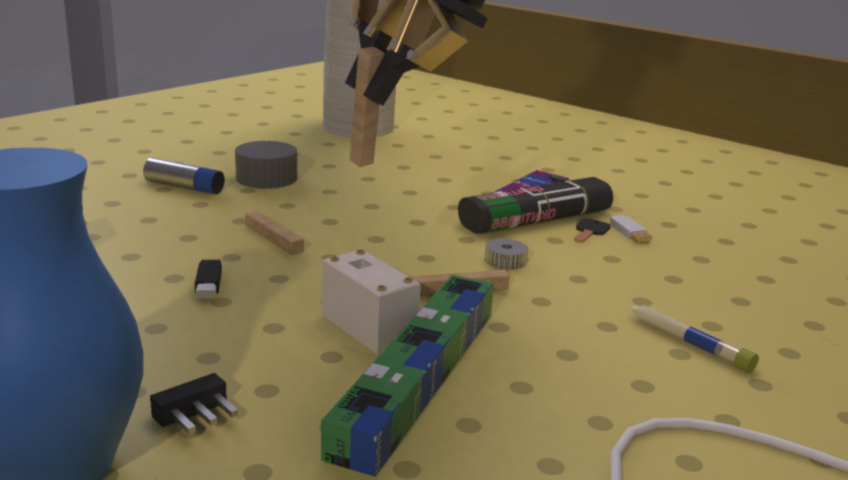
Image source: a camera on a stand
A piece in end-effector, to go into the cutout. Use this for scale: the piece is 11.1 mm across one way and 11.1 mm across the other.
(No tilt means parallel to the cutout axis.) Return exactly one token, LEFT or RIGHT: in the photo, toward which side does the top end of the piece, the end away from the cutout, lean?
RIGHT

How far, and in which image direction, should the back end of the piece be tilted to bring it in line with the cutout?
3.4° to the left

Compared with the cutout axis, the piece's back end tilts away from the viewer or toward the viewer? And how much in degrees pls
9.1 degrees toward

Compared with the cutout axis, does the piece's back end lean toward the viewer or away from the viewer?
toward

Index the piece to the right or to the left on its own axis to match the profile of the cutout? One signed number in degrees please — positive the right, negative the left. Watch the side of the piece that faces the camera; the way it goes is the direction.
+0.1
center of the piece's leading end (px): [361, 162]
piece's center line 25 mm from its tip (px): [365, 123]
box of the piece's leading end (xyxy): [349, 156, 373, 167]
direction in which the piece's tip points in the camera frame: [-0.12, 0.84, 0.52]
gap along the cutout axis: 66 mm
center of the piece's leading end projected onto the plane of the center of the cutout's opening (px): [359, 263]
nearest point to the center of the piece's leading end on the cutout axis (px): [363, 162]
